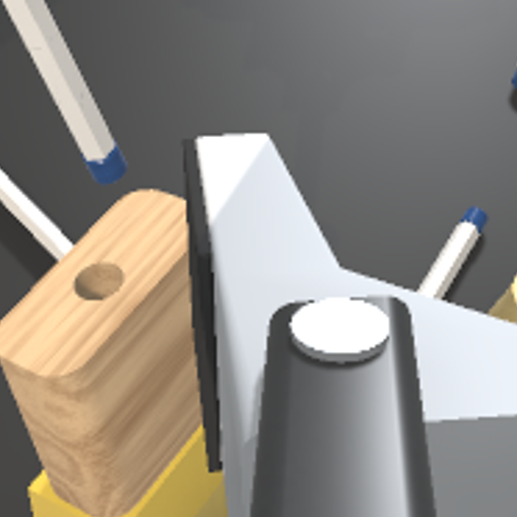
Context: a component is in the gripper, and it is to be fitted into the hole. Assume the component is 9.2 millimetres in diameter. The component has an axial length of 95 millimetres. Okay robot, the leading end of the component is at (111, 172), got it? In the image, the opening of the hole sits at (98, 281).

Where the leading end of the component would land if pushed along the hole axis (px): (136, 259)
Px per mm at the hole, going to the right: 3.8
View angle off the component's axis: 47 degrees
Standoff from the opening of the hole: 31.3 mm
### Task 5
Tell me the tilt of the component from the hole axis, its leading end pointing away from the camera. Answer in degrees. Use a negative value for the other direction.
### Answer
+3
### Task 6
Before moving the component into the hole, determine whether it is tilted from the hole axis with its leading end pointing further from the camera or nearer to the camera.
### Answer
Further
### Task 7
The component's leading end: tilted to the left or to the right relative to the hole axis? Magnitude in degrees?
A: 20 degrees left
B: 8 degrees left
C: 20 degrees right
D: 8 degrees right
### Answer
D
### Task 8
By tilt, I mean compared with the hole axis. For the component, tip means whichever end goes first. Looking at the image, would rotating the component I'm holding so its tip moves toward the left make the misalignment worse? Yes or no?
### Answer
No
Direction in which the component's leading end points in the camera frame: [0.30, 0.67, 0.68]
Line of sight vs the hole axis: 46 degrees
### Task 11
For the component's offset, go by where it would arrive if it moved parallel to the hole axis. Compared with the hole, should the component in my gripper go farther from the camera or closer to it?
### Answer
It should go closer to the camera.
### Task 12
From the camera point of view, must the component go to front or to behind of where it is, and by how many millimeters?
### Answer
To front, 3.7 mm
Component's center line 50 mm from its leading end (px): (36, 27)
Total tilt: 9 degrees
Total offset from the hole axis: 11.7 mm
